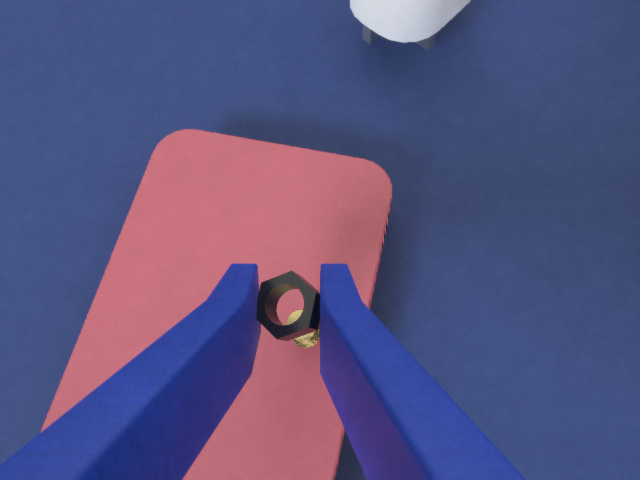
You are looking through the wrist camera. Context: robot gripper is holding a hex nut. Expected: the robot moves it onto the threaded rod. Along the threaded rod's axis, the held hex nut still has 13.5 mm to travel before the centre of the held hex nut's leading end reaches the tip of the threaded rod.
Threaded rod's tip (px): (300, 324)
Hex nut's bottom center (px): (294, 308)
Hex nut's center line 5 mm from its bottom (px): (287, 305)
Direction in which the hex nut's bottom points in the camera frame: [0.28, 0.25, 0.93]
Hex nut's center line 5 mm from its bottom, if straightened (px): (292, 303)
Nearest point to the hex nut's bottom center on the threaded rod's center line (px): (294, 311)
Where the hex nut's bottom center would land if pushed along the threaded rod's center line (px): (300, 321)
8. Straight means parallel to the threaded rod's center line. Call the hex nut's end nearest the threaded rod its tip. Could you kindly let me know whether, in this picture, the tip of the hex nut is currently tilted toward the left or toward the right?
The tip is tilted toward the right.
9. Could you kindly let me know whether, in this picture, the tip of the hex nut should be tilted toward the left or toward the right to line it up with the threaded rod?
The tip should be tilted toward the left.
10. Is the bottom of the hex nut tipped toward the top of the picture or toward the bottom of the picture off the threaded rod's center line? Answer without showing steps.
Up
